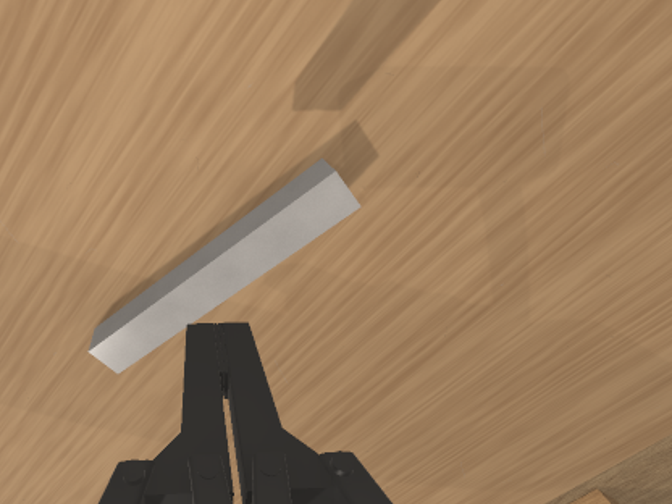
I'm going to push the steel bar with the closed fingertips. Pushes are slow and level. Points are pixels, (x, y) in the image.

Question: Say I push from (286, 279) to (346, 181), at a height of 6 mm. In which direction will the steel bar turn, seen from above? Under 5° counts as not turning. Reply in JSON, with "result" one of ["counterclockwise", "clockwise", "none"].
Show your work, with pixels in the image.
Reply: In the image, it goes mostly up.
The center of mass is at (211, 275).
The push's line passes right of the center of mass.
Pushing up, right of the center of mass, turns it counterclockwise.
Answer: {"result": "counterclockwise"}
